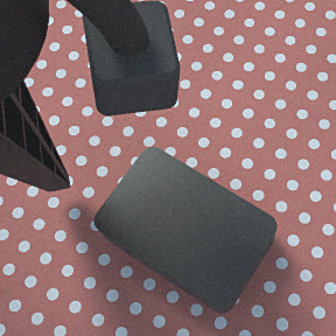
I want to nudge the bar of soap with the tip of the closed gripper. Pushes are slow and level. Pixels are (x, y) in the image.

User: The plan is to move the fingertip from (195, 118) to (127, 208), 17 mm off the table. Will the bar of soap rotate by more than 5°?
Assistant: Yes.
